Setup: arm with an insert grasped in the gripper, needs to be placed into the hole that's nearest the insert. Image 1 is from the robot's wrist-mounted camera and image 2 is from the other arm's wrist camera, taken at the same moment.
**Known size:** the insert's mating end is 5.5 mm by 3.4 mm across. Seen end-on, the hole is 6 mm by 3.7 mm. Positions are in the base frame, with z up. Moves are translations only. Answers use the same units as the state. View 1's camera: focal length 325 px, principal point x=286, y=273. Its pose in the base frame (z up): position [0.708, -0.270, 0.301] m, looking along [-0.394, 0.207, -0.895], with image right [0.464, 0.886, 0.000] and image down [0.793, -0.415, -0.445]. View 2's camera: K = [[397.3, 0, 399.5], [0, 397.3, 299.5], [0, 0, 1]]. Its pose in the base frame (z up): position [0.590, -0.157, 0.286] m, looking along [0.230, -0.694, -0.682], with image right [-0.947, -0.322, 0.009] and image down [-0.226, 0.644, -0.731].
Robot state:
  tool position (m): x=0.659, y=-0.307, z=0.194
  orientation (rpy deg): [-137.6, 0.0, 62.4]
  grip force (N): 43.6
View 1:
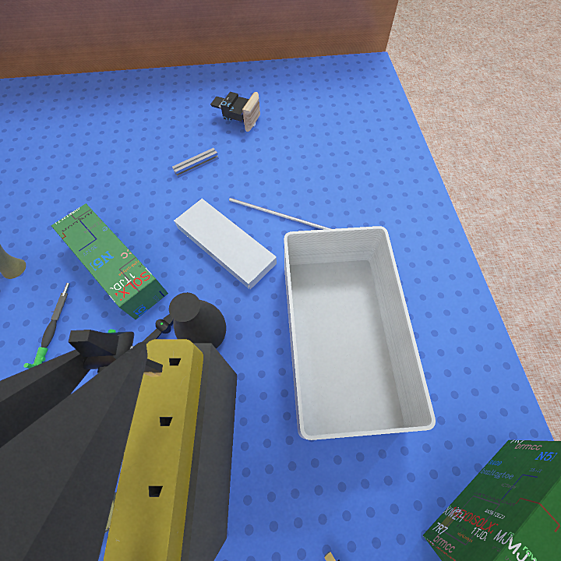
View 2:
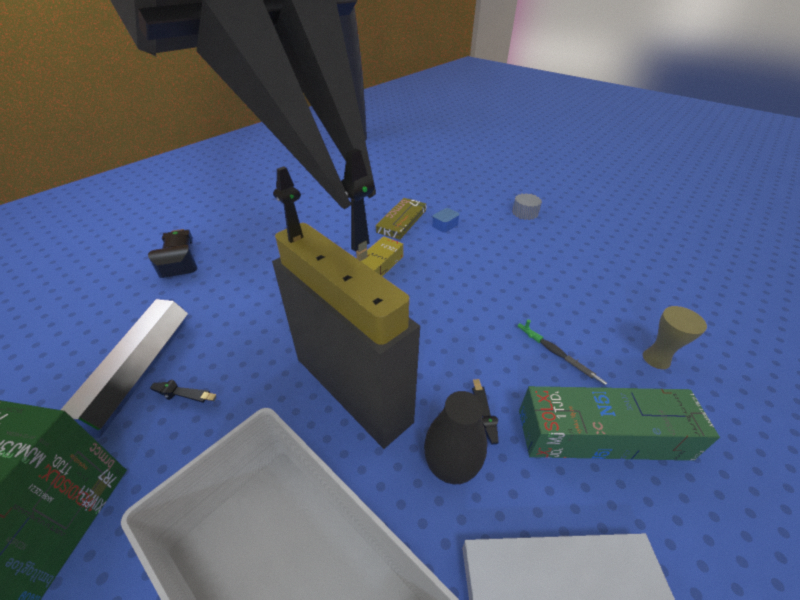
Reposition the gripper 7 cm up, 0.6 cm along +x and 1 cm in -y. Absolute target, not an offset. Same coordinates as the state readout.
x=0.665, y=-0.317, z=0.264
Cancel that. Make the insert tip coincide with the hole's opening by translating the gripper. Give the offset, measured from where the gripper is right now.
x=-0.009, y=0.003, z=-0.025
